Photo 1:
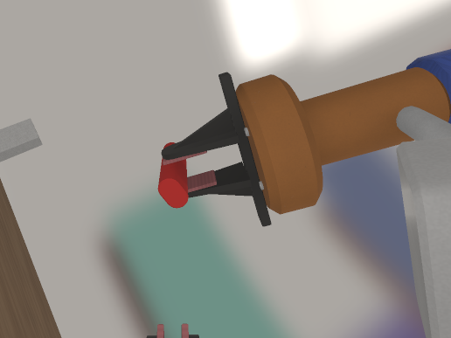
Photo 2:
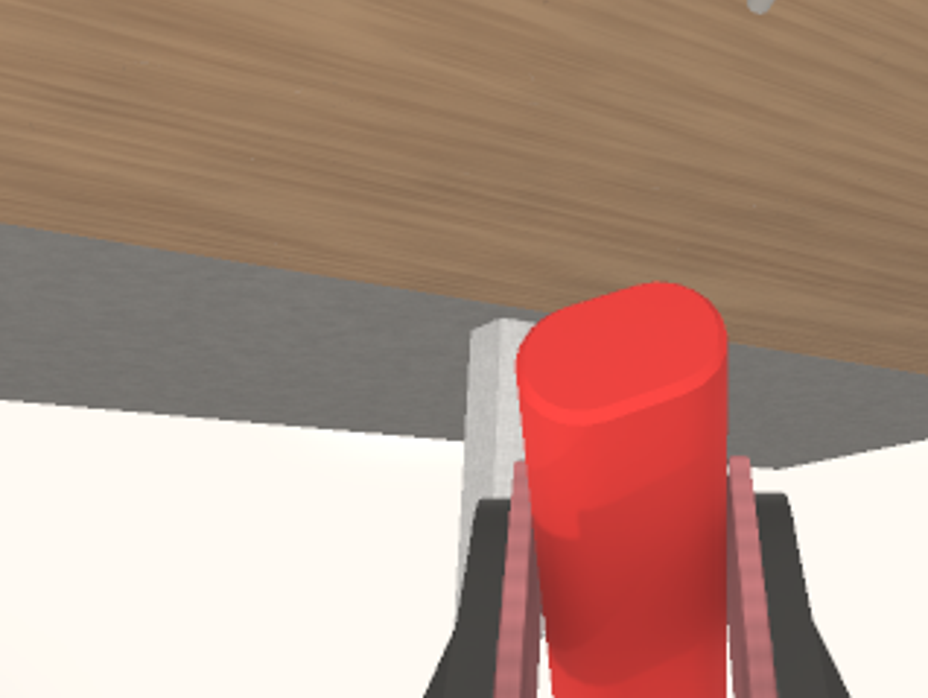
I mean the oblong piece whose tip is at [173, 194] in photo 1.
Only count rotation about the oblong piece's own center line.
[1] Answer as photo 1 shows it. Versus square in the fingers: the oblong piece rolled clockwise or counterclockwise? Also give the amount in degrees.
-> 19 degrees counterclockwise

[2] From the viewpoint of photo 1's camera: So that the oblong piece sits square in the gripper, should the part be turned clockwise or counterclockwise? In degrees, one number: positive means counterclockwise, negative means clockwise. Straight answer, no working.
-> -19

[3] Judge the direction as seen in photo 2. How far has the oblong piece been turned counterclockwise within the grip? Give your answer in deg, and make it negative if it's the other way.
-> 19

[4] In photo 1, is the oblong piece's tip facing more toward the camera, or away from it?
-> Toward

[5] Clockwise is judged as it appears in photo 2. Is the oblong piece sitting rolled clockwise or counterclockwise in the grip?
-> Counterclockwise

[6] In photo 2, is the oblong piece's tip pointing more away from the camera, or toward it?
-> Toward
